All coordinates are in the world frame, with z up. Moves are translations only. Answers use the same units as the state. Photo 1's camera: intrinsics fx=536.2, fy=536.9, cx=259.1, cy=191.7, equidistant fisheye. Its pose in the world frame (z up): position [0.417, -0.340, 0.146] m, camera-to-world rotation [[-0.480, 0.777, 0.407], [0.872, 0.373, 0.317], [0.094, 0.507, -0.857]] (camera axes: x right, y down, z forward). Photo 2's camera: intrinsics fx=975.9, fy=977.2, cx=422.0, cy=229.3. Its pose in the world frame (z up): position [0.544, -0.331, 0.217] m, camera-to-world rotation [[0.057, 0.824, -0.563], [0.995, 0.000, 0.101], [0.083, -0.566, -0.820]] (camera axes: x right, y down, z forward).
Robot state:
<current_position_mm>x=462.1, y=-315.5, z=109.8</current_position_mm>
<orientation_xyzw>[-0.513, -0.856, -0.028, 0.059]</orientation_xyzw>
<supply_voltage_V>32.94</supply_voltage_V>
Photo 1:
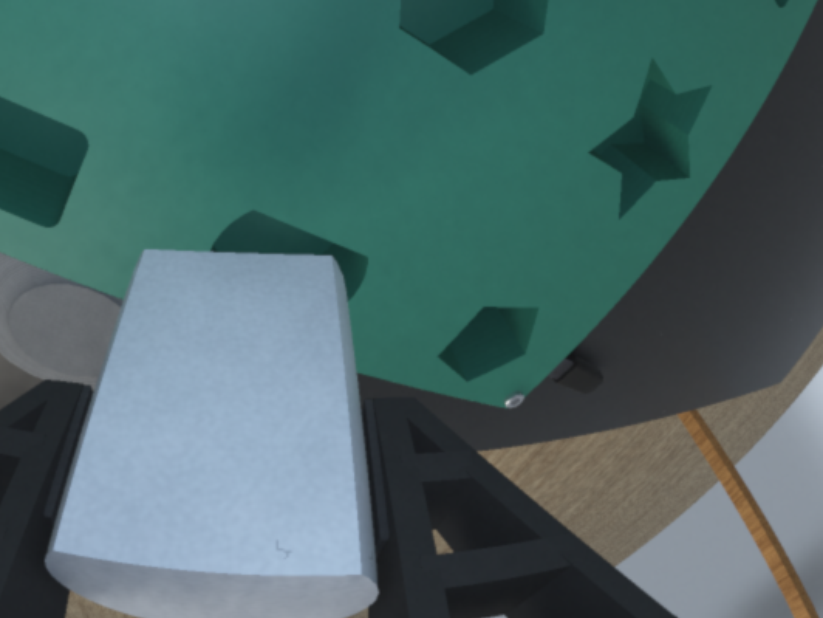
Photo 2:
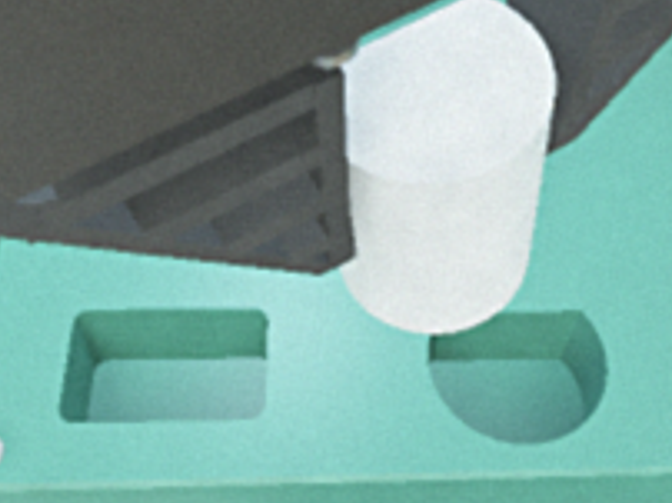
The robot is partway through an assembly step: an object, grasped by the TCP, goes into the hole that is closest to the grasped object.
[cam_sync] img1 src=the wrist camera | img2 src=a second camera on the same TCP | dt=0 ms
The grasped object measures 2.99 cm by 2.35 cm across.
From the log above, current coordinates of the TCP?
x=462.1, y=-315.5, z=109.8
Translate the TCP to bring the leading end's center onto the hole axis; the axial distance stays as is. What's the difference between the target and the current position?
x=7.7, y=16.6, z=0.0
